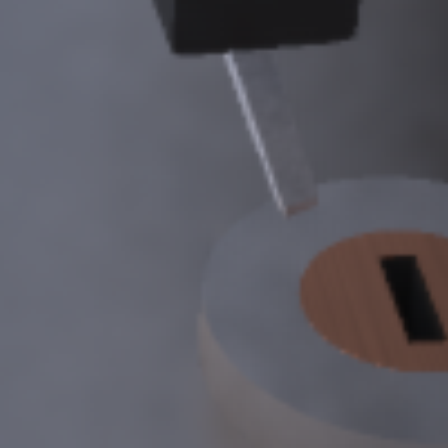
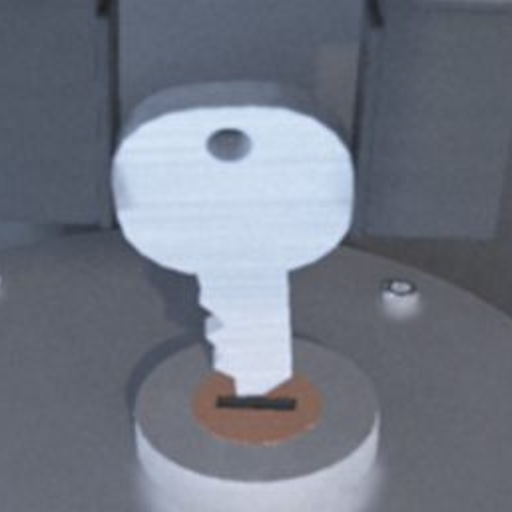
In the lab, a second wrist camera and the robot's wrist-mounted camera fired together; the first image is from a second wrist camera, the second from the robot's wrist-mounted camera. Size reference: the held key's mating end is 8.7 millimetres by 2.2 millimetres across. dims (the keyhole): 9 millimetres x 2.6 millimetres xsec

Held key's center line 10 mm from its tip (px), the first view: (252, 73)
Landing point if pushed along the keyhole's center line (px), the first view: (288, 307)
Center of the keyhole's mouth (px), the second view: (256, 403)
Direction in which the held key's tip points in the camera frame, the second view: [0.06, 0.66, 0.74]
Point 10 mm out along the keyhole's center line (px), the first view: (424, 170)
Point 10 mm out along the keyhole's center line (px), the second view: (255, 328)
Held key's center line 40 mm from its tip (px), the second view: (226, 97)
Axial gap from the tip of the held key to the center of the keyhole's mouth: 8 mm
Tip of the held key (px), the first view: (295, 200)
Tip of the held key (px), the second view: (250, 385)
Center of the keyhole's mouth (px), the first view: (412, 298)
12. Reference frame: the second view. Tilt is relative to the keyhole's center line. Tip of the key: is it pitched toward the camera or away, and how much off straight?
Away, 18°
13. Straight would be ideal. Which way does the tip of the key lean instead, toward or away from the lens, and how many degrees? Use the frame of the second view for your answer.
Away from the lens, 18°
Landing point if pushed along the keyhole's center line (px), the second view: (251, 448)
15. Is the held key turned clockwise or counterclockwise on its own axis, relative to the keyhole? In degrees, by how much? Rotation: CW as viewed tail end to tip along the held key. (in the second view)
Counterclockwise, 4 degrees
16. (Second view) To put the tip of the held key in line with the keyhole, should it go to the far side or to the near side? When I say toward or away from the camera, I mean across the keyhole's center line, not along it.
Far side
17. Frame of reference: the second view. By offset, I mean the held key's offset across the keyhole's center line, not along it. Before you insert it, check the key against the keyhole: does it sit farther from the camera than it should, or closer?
Closer
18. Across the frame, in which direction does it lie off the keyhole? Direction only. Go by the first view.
left
